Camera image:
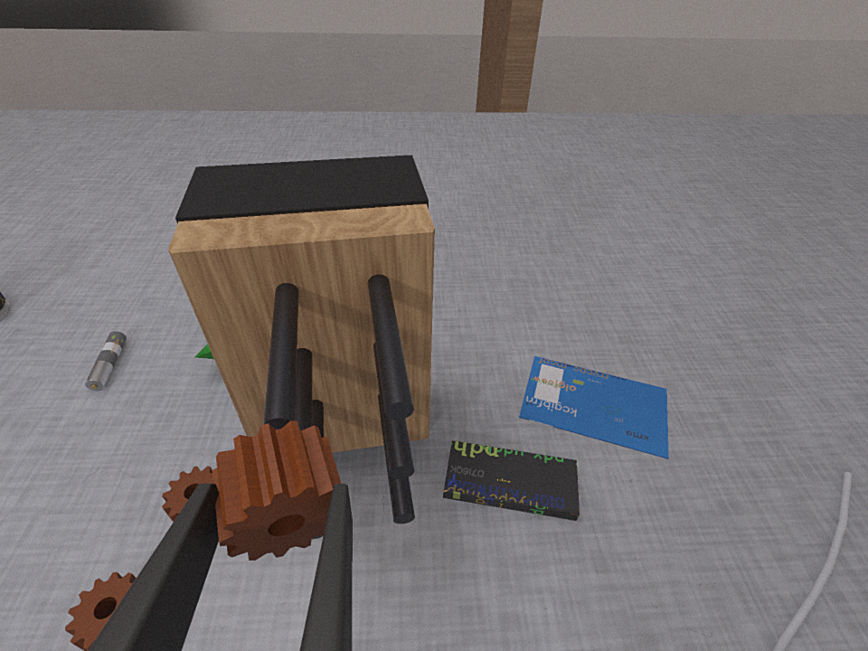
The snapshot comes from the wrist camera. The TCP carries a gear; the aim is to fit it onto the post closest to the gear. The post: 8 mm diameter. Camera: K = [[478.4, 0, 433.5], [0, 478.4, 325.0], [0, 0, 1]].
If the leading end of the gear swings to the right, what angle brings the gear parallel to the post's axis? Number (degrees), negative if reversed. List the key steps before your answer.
Leading end at (273, 458)
10 mm back along its center line: (280, 492)
If it were straight, that would be at (270, 495)
The difference has a component of 9.4 px to the right
At about 4.44 px/mm, that's 9.4 / 4.44 = 2.1 mm
Its rear end leans asin(2.1 / 10) = 12° that way, so its leading end points to the left
Answer: 12
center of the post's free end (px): (278, 427)
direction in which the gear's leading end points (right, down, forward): [-0.39, -0.63, 0.67]
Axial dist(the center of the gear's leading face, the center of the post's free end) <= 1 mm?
no
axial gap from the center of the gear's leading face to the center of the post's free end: 9.3 mm
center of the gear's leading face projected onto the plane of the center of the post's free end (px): (275, 428)
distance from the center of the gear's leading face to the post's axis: 0.9 mm
